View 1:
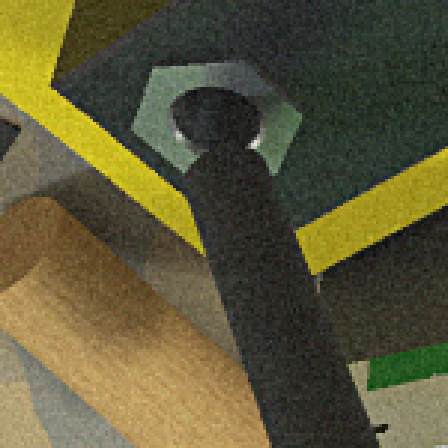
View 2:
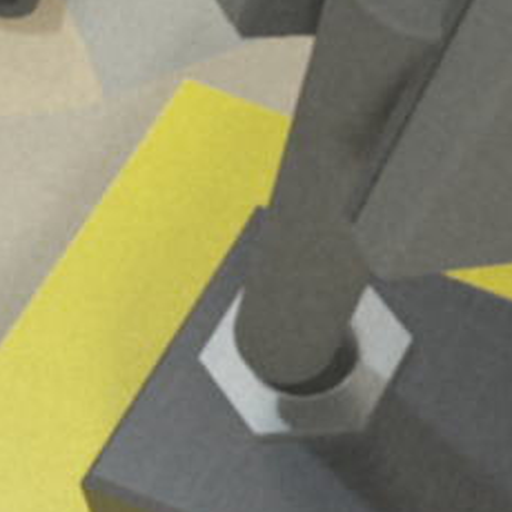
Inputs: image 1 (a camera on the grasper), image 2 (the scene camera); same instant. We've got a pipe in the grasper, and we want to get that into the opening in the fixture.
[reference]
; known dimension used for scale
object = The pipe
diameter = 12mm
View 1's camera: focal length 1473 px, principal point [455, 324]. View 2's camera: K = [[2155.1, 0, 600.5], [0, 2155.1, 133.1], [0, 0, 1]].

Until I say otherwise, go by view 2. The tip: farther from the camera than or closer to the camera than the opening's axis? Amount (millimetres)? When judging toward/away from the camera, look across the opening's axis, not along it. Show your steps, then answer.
View 2: tip at [286, 331], opening at [305, 347]
View 1: tip at [226, 179], opening at [216, 123]
Let g be the gap along the axis, d the offset away from view 2's camera, and s the offset to the right in view 2
s ≈ -1.8 mm
In view 2 it looks 2.2 mm out along the axis: 0.53 g + 0.85 d + 0.01 s = 2.2
In view 1 it looks 7.3 mm out along the axis: 0.68 g - 0.03 d - 0.74 s = 7.3
Solving: g = 8.7 mm, d = -2.8 mm
Answer: Closer, 2.8 mm

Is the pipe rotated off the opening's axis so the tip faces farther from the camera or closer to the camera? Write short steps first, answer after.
Tip at [286, 331]
50 mm back along its center line: [338, 196]
If it were straight, that would be at [237, 51]
The difference has a component of 138.5 px closer to the camera
At about 8.55 px/mm, that's 138.5 / 8.55 = 16.2 mm
Its rear end leans asin(16.2 / 50) = 19° that way, so its tip points farther from the camera
Answer: Farther

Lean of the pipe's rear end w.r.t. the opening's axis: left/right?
Right
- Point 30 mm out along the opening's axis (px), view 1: [187, 280]
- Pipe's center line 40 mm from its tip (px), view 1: [303, 387]
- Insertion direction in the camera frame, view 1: [0.02, -0.76, 0.65]
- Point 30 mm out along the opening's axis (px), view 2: [281, 200]
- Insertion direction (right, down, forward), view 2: [-0.02, 0.60, 0.80]
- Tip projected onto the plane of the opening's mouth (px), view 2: [293, 371]
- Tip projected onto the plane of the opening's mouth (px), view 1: [233, 137]
